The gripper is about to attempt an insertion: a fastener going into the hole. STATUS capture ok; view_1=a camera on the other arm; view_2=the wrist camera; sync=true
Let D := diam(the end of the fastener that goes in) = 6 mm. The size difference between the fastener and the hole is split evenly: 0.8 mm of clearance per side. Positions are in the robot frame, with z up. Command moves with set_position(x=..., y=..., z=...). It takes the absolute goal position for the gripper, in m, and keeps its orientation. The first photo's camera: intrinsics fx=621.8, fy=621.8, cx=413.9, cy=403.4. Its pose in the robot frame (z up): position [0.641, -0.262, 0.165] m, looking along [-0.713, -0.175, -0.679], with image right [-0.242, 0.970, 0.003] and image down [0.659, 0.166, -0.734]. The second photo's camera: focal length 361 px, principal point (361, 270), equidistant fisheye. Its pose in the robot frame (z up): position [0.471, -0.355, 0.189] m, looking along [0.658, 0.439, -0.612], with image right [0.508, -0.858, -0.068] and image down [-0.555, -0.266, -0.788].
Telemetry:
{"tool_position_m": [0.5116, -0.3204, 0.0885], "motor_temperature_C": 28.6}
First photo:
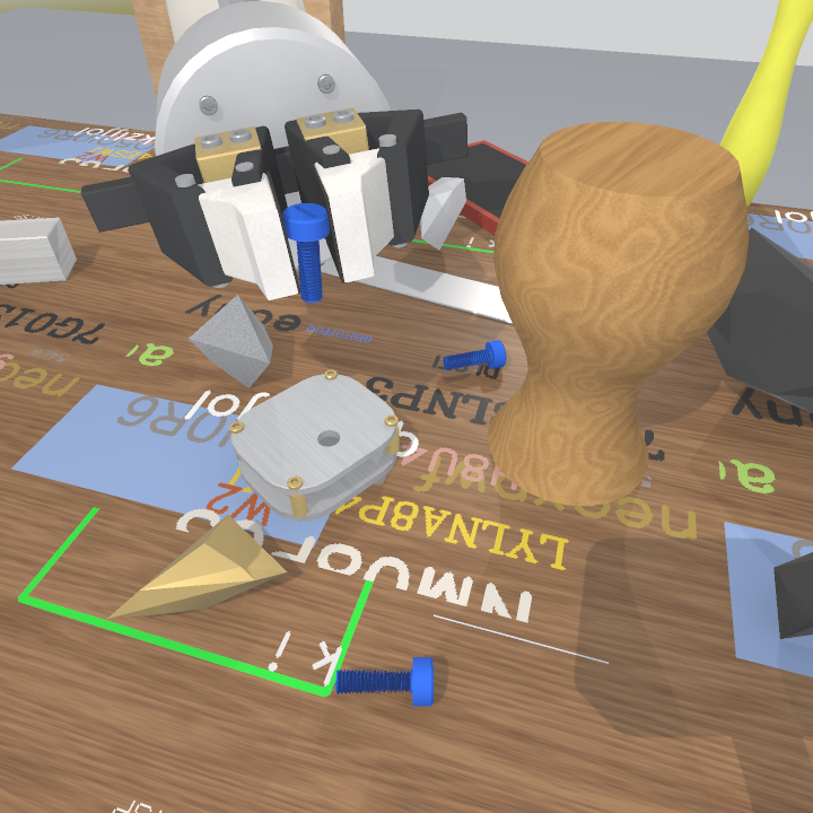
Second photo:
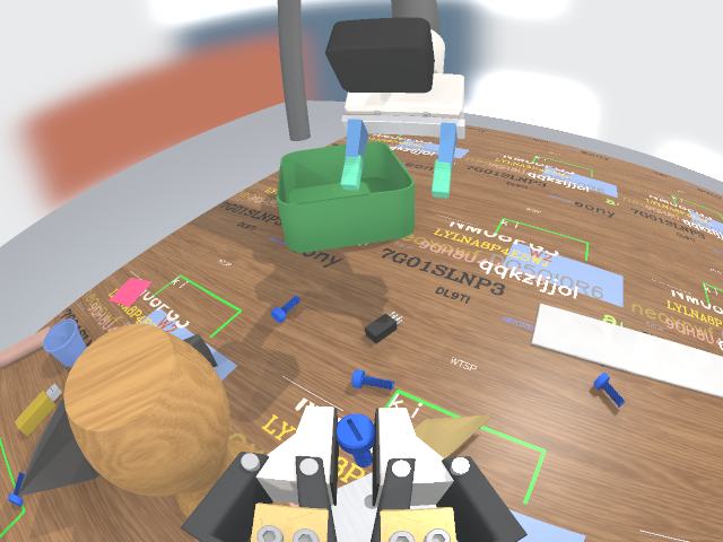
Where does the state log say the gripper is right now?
[0.5116, -0.3204, 0.0885]
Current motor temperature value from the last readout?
28.6 C
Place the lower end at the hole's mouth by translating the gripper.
set_position(x=0.5119, y=-0.3207, z=0.0337)
